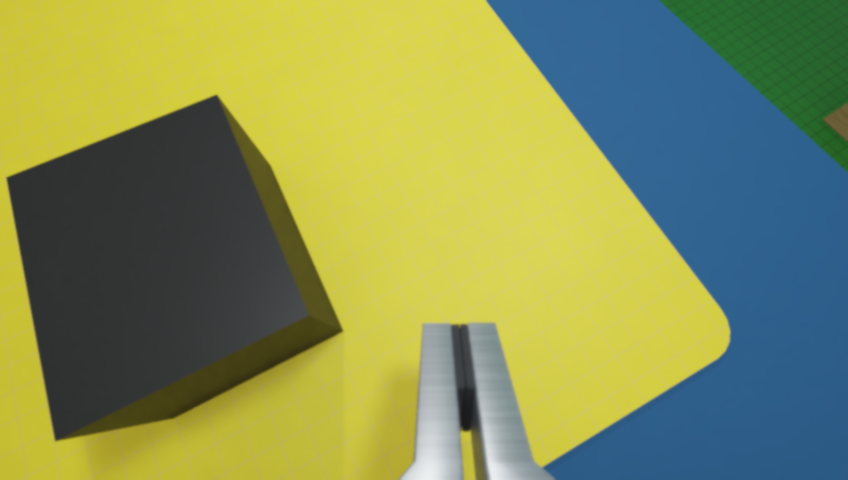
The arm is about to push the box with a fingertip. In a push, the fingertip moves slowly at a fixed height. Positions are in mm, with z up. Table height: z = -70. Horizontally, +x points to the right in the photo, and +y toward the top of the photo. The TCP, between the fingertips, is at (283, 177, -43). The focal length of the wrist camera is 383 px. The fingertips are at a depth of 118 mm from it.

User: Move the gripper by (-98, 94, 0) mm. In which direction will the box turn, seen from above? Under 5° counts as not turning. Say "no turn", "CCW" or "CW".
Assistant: CCW
